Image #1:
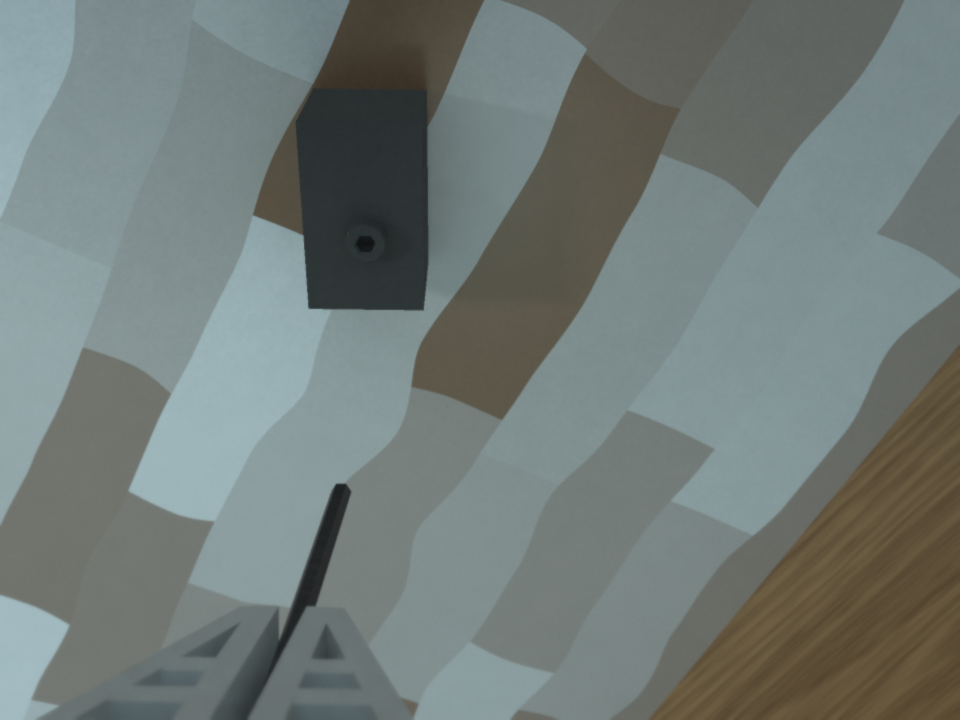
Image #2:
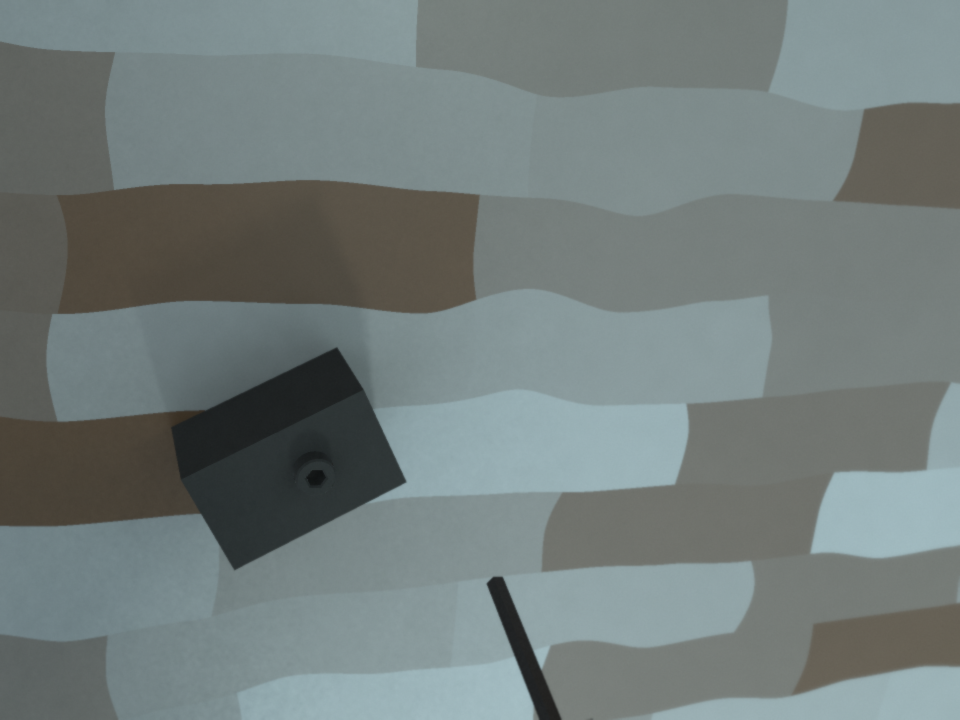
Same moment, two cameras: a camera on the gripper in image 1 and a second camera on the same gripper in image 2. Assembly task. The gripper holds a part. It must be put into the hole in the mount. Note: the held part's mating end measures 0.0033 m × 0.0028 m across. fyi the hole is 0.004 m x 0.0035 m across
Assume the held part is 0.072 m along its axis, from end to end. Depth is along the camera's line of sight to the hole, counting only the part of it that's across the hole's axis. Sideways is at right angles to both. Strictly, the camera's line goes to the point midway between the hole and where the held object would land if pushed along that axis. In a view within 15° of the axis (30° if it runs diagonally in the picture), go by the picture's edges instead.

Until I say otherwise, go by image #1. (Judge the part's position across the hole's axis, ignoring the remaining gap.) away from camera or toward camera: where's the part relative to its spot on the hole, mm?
away from camera, 18.4 mm

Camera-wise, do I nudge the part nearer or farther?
nearer

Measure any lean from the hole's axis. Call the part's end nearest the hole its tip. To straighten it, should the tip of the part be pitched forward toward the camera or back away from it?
The tip should be pitched forward toward the camera.

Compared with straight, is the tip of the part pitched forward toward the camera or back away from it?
The tip is pitched back away from the camera.

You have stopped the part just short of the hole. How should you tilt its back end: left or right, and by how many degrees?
Right, 4°

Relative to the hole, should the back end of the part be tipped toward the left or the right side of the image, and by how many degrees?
Toward the right side, 4 degrees

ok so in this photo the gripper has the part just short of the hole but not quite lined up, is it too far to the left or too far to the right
too far to the right

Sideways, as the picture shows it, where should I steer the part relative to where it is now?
Further left

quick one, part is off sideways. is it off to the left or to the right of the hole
to the right
